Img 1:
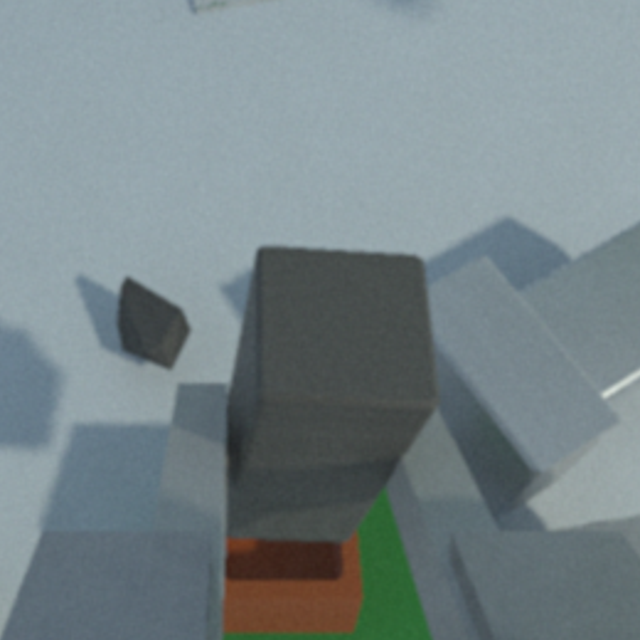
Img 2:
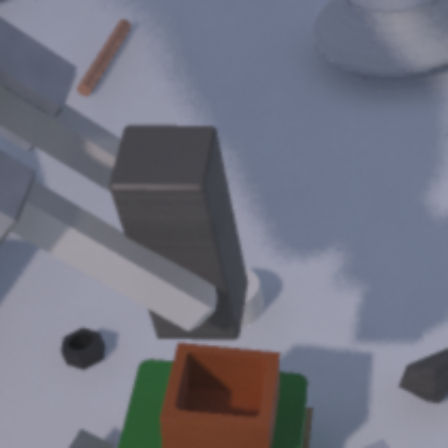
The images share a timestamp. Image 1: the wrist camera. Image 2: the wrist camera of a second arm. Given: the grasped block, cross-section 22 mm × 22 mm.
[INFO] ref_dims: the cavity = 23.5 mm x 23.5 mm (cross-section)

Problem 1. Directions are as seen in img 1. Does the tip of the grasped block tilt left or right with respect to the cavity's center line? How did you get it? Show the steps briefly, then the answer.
Tip at [284, 478]
50 mm back along its center line: [339, 336]
If it were straight, that would be at [299, 291]
The difference has a component of 43.3 px right
At about 7.84 px/mm, that's 43.3 / 7.84 = 5.5 mm
Its tail end leans asin(5.5 / 50) = 6° that way, so its tip points left
Answer: left
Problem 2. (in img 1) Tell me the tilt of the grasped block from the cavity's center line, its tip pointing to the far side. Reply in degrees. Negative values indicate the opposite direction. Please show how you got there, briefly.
Tip at [284, 478]
50 mm back along its center line: [339, 336]
If it were straight, that would be at [299, 291]
The difference has a component of 38.1 px to the near side
At about 6.1 px/mm, that's 38.1 / 6.1 = 6.2 mm
Its tail end leans asin(6.2 / 50) = 7° that way, so its tip points to the far side
Answer: 7
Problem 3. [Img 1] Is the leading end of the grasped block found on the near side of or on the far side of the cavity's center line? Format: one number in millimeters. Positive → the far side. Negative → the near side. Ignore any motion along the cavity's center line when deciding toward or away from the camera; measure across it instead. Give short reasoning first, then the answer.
Img 1: tip at [284, 478], cavity at [281, 524]
Img 2: tip at [203, 310], cavity at [222, 383]
Let g be the gap along the axis, d the offset away from img 1's camera, and s the offset to the right in img 1
s ≈ -0.1 mm
In img 1 it looks 7.7 mm out along the axis: 0.44 g + 0.9 d = 7.7
In img 2 it looks 19.8 mm out along the axis: 0.69 g - 0.18 d - 0.71 s = 19.8
Solving: g = 27.3 mm, d = -4.8 mm
Answer: -4.8
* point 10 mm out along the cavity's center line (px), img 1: [283, 500]
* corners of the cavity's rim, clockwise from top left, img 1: [223, 471], [336, 471], [344, 581], [222, 581]
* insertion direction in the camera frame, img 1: [0.00, 0.62, 0.78]
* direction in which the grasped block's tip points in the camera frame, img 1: [-0.10, 0.51, 0.86]
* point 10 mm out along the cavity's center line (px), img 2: [221, 359]
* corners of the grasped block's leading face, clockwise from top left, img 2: [171, 282], [246, 282], [237, 339], [159, 339]
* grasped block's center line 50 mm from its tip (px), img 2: [166, 167]
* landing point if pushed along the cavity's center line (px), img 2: [205, 380]
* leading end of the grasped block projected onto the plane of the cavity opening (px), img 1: [279, 546]
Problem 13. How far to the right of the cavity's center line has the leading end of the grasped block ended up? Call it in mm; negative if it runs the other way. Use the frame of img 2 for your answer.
-4.6
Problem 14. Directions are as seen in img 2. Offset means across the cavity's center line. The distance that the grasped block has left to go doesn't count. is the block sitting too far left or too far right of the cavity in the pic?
too far left
